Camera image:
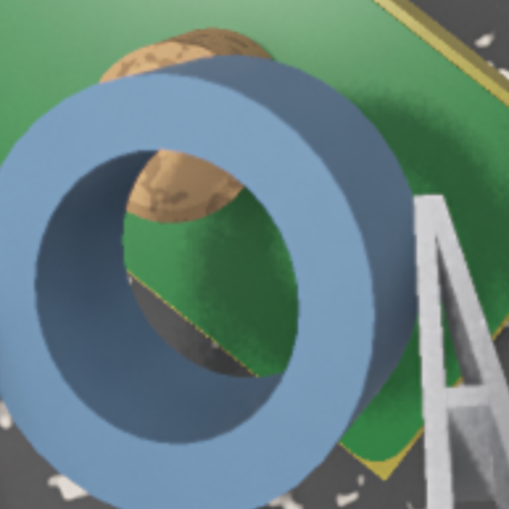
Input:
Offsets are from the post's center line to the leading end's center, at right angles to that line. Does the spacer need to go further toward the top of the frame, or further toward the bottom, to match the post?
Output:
Further toward the top
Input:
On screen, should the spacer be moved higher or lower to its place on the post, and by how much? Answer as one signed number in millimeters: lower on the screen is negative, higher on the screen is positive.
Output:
+6 mm
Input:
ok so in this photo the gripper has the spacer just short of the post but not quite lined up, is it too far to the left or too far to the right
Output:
too far to the right
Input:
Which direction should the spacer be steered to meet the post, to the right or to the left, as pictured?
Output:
It should be steered to the left.
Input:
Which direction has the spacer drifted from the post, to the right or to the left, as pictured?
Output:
It has drifted to the right.
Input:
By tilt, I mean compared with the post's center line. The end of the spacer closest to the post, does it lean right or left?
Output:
It leans right.
